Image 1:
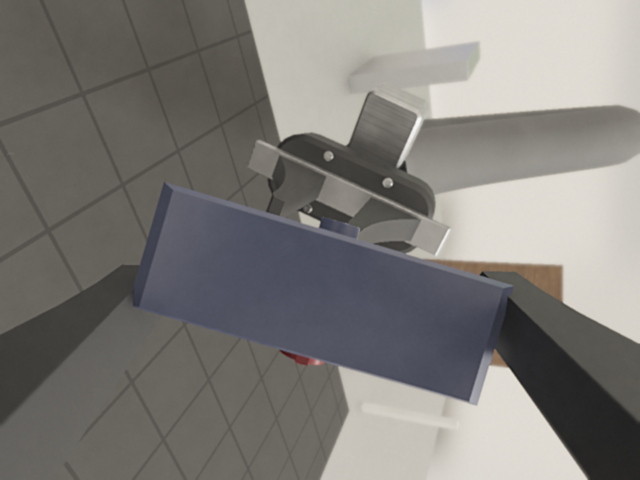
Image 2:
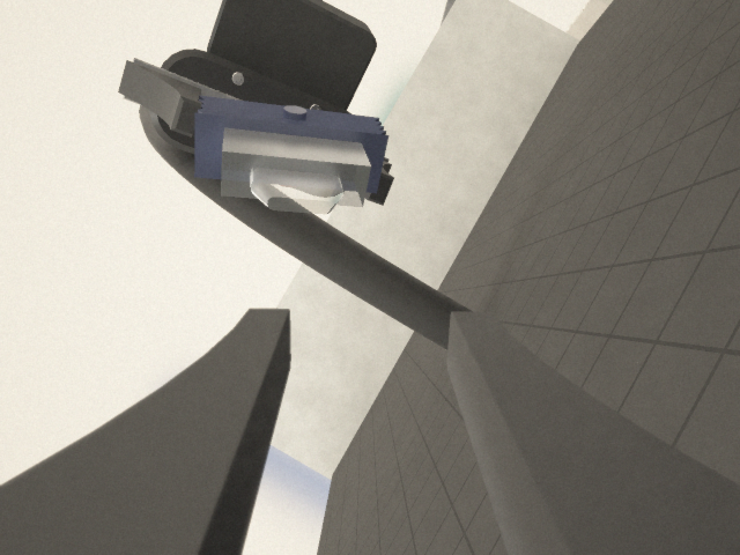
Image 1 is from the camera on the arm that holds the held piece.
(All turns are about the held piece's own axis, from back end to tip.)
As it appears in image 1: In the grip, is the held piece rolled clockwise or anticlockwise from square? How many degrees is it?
15 degrees clockwise
